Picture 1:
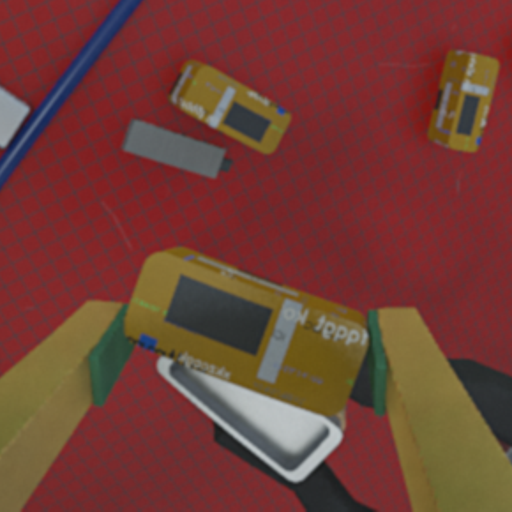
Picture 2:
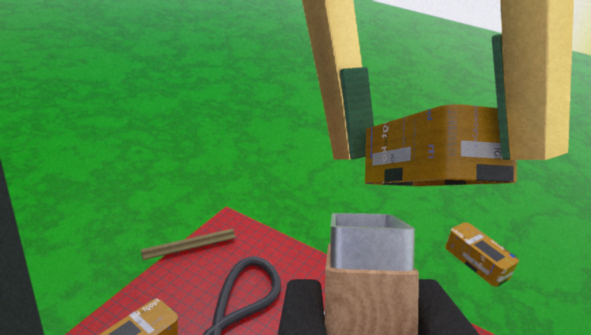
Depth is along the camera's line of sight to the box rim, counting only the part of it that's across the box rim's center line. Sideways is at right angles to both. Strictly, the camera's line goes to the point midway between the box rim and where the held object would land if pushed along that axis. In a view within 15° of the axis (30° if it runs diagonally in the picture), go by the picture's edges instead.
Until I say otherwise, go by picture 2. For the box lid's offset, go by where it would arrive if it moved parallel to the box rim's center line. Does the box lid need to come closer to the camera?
Yes.

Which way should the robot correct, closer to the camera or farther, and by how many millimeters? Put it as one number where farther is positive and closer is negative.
-15.6 mm

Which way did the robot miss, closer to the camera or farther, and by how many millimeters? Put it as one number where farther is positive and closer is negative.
+15.6 mm

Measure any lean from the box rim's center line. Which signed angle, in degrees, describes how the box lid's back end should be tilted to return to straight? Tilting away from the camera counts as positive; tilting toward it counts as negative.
-3°

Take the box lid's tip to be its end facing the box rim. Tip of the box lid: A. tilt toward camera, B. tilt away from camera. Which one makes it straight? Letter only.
B

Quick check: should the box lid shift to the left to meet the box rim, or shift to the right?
It should shift to the left.

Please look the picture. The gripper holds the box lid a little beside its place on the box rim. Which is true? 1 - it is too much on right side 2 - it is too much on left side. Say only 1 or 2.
1

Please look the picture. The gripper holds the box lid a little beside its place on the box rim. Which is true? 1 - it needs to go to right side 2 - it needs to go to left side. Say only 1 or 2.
2
